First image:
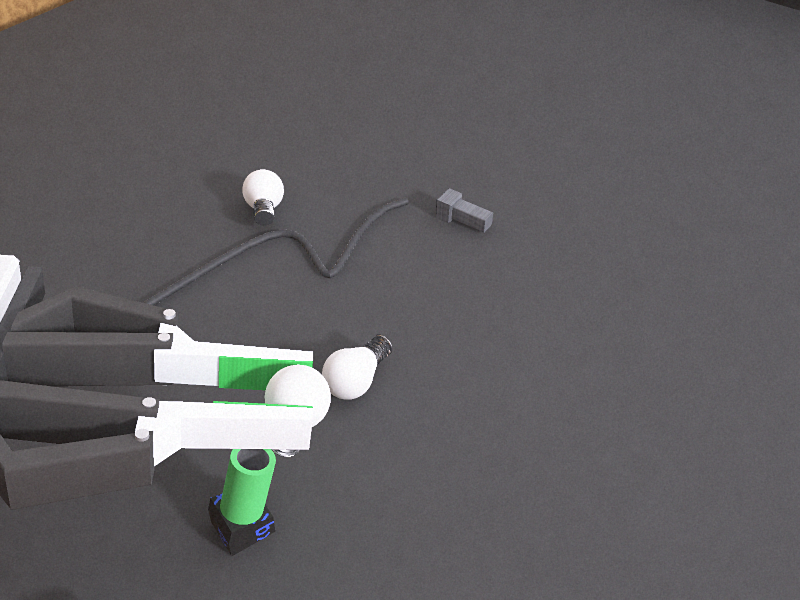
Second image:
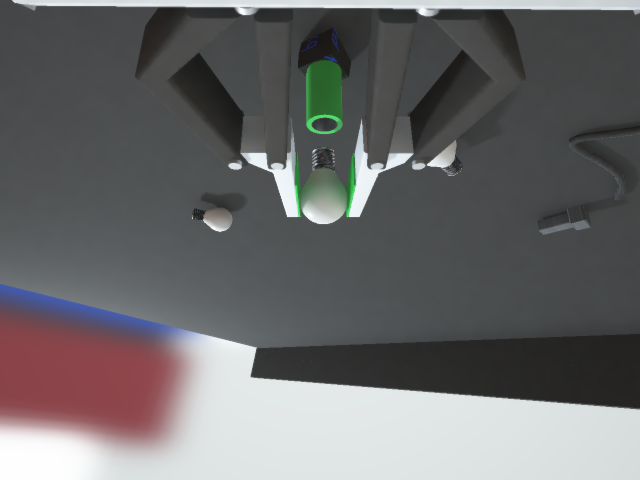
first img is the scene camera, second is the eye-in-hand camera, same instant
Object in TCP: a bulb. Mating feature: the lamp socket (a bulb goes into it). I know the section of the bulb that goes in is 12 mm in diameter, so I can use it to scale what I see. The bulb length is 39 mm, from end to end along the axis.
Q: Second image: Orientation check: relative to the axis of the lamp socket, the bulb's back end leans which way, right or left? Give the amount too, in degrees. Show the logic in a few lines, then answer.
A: Leading end at [323, 151]
30 mm back along its center line: [323, 206]
If it were straight, that would be at [323, 206]
The difference has a component of 0.0 px right
At about 1.97 px/mm, that's 0.0 / 1.97 = 0.0 mm
Its back end leans asin(0.0 / 30) = 0° that way
So: 0 degrees

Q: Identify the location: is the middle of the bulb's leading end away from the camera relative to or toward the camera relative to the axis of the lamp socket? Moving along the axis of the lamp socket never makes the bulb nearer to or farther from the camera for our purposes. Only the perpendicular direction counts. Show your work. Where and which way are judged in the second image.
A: The second image: leading end at [323, 151], lamp socket at [324, 124]
The first image: leading end at [284, 446], lamp socket at [253, 458]
Let g be the gap along the axis, d the offset away from the second image's camera, and s the offset to the right in the second image
s ≈ -0.8 mm
In the second image it looks 13.3 mm out along the axis: 0.86 g + 0.51 d = 13.3
In the first image it looks 11.0 mm across the axis (right is positive): 0.99 d - 0.14 s = 11.0
Solving: g = 8.9 mm, d = 11.0 mm
So: away

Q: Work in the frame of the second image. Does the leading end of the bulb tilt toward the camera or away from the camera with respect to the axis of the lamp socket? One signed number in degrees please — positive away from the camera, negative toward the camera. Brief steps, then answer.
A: If it were straight, the bulb would be seen about 63° from end-on
It's seen about 63° from end-on
Its back end leans 63 - 63 = 0°
So: 0

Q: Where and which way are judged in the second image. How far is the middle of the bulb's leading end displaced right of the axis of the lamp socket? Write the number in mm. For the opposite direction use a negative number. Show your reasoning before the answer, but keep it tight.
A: Leading end at [323, 151], lamp socket at [324, 124]
Gap along the axis ≈ 8.9 mm
Pushed straight in, it lands at [323, 136]
Its miss has a component of 1.5 px left
Scale that way ≈ 1.94 px/mm
Offset = 1.5 / 1.94 = 0.8 mm
So: -0.8
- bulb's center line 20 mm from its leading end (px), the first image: [294, 410]
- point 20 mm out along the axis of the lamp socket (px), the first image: [261, 422]
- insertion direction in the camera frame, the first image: [-0.26, 0.79, 0.56]
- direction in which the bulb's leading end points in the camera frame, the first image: [-0.26, 0.79, 0.56]
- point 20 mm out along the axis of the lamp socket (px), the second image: [324, 162]
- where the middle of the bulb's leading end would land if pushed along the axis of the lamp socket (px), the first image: [280, 462]

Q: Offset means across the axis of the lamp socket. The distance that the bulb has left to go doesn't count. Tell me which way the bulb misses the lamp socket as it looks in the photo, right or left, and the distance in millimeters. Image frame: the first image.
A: Right, 11.0 millimeters

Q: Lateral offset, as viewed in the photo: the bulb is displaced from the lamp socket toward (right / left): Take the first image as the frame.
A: Right
